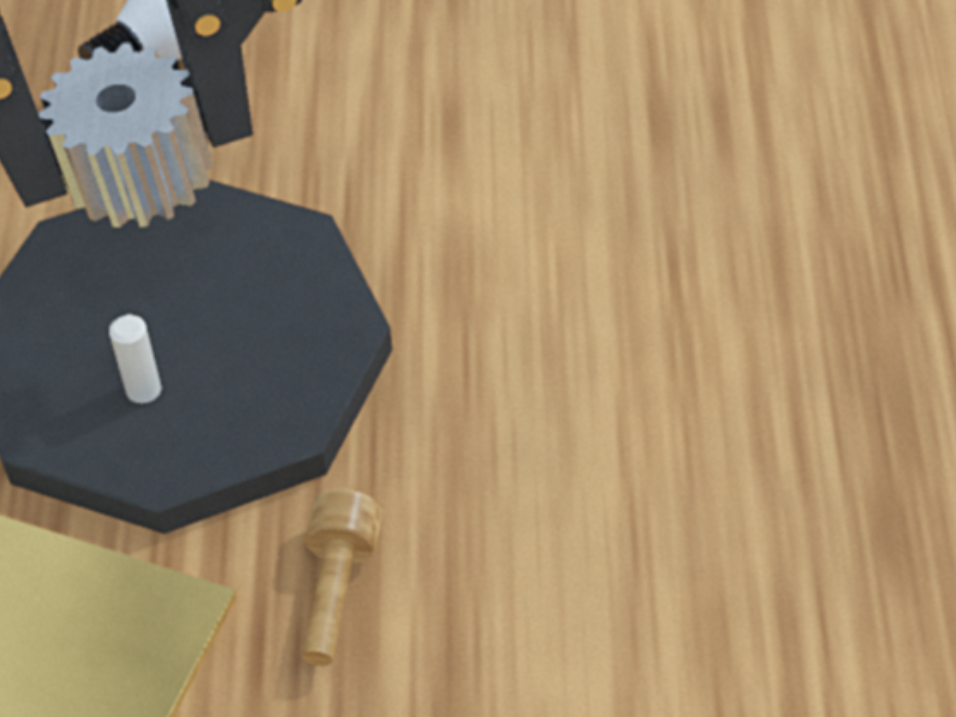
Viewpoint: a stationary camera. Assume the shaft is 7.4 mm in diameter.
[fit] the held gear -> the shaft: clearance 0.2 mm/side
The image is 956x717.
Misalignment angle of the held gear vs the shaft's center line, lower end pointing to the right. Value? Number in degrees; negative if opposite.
3

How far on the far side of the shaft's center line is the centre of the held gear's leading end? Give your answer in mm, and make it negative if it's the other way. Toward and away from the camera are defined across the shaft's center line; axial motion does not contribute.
13

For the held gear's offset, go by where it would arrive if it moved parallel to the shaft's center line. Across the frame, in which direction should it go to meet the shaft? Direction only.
left

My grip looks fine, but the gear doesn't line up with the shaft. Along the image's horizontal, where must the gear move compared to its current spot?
To the left of it.
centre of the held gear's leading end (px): (139, 171)
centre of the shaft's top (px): (126, 326)
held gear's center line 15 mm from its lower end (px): (123, 120)
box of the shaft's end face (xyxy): [113, 316, 139, 336]
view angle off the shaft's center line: 40 degrees
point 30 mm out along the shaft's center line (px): (101, 233)
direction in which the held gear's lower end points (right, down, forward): [0.02, 0.59, 0.81]
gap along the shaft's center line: 31 mm
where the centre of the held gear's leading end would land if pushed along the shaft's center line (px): (163, 268)
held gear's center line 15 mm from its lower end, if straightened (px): (127, 119)
